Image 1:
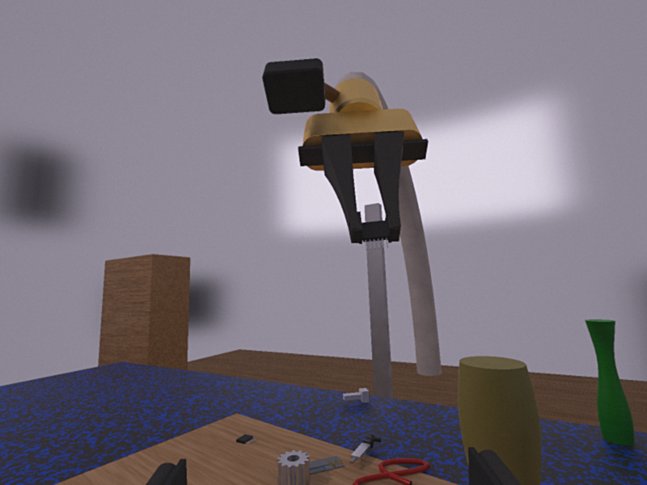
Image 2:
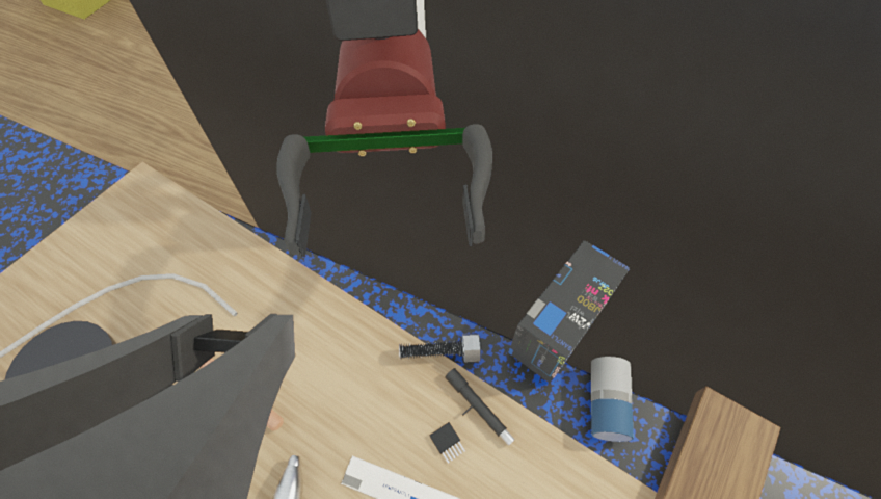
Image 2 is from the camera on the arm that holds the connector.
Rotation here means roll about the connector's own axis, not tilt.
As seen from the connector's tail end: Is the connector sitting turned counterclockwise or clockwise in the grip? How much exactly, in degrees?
5° clockwise

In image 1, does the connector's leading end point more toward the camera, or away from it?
toward
